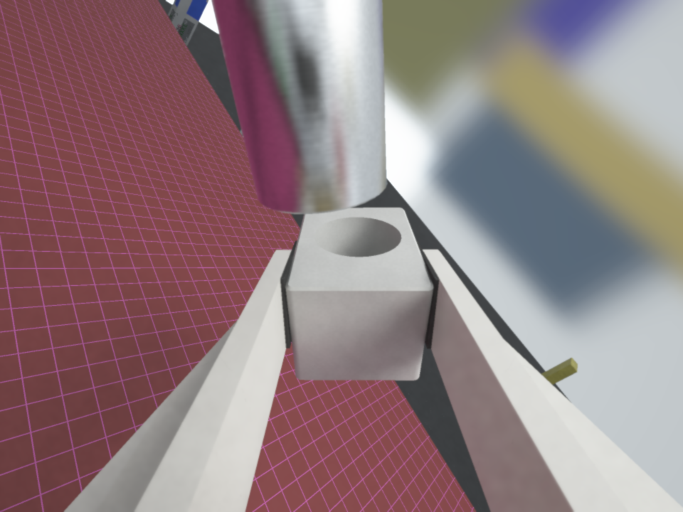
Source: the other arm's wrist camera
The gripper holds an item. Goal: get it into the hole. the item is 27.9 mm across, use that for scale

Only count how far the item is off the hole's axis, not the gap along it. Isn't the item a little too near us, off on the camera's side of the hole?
Yes
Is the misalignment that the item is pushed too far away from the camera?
No
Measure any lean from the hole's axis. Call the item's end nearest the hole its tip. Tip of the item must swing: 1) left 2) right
1
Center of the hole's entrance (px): (357, 234)
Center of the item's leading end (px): (322, 188)
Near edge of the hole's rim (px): (359, 257)
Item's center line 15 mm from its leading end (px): (312, 114)
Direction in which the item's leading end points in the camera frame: [0.10, 0.85, 0.51]
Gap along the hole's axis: 27 mm
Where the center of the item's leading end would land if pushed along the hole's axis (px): (326, 289)
